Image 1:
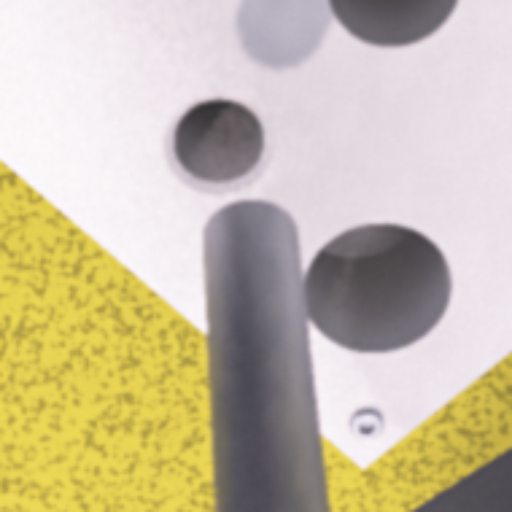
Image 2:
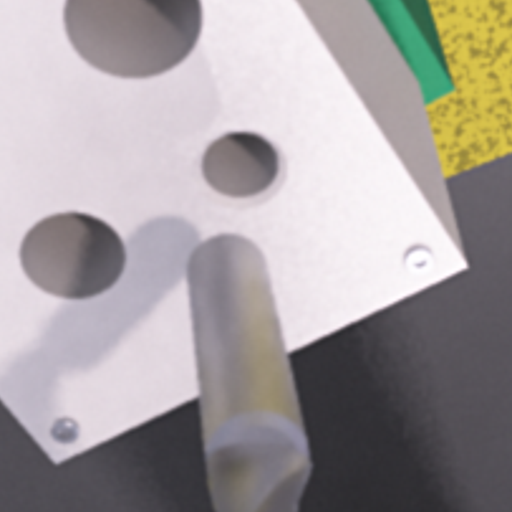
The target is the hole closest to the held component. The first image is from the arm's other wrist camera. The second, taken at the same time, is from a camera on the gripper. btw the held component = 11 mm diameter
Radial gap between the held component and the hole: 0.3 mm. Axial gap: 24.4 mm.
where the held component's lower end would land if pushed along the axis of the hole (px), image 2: (221, 168)
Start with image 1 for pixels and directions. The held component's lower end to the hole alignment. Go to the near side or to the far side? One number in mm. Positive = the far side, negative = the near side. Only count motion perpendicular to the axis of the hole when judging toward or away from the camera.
0
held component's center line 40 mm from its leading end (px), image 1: (270, 494)
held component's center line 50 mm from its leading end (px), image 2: (258, 465)
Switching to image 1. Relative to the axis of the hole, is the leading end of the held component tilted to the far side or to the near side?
near side
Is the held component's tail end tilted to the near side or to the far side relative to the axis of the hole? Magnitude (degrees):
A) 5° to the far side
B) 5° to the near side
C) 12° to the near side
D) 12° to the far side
D
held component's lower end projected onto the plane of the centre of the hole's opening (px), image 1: (241, 142)
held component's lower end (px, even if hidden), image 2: (226, 267)
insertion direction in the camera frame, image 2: [0.00, -0.48, 0.88]
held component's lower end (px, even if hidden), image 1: (249, 231)
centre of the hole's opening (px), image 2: (240, 169)
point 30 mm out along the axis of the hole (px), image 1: (226, 257)
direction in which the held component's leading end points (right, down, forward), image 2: [-0.04, -0.28, 0.96]
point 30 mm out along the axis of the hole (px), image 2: (249, 295)
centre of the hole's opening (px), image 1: (219, 145)
